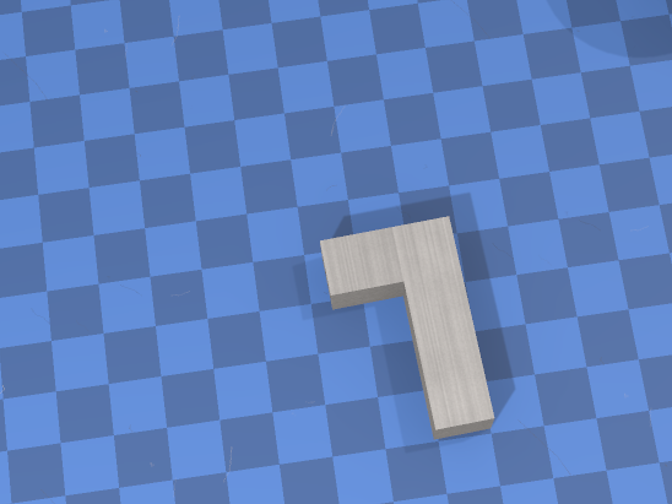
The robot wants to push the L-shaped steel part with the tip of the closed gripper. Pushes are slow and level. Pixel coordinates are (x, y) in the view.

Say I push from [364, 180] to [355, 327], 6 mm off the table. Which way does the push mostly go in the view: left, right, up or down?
down

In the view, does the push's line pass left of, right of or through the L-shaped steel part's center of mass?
Left of it

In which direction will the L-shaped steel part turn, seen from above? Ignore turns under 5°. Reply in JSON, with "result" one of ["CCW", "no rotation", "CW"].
{"result": "CCW"}
